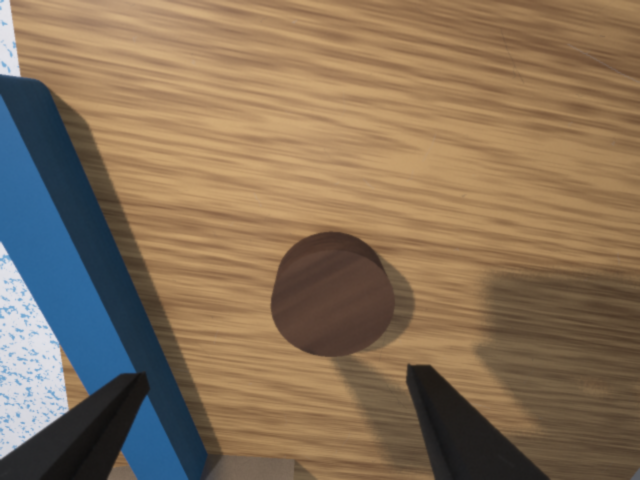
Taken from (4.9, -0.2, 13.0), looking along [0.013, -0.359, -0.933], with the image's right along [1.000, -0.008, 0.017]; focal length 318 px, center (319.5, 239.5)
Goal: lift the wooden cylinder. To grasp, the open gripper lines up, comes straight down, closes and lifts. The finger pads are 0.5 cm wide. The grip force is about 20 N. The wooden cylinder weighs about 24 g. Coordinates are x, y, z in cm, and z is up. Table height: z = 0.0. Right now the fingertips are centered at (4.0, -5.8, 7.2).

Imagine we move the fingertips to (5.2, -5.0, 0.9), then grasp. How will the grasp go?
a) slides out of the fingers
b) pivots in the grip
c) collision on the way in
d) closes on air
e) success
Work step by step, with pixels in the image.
Open fingertips: (247, 245) and (394, 242)
Their height above the table: 0.9 cm
Way in: clear.
The fingers overlap it by 1.2 cm from their tips.
They meet a corner or a slope.
That's too steep for friction to hold.
Answer: a
